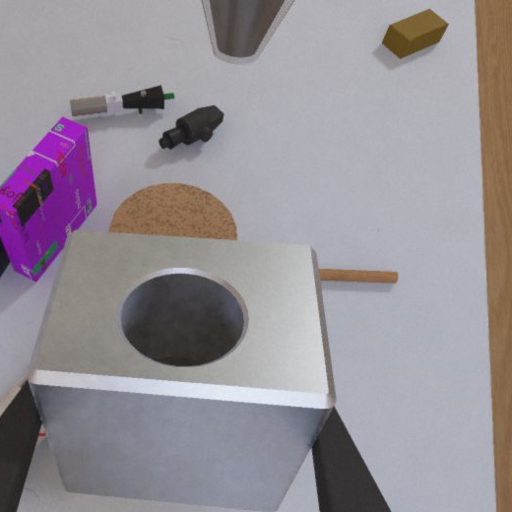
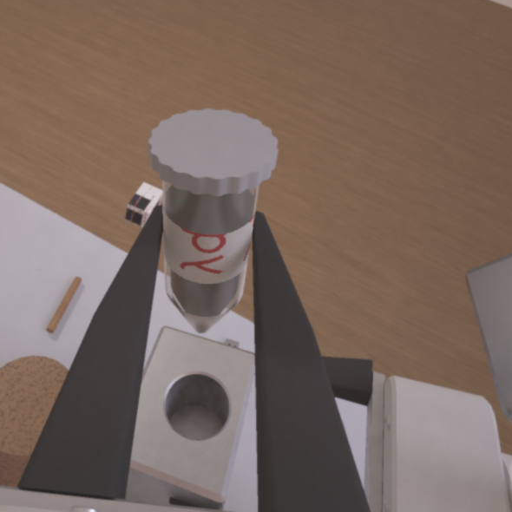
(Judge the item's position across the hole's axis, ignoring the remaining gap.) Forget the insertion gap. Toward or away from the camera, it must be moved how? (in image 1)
Toward the camera
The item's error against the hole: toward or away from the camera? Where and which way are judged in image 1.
Away
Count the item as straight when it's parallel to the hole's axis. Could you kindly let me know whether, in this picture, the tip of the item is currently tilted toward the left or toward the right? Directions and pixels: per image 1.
The tip is tilted toward the left.
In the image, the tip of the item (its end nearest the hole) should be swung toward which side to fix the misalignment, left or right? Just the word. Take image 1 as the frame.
right
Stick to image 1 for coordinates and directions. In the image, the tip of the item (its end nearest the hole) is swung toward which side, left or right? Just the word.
left
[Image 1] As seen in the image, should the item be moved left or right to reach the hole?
Left
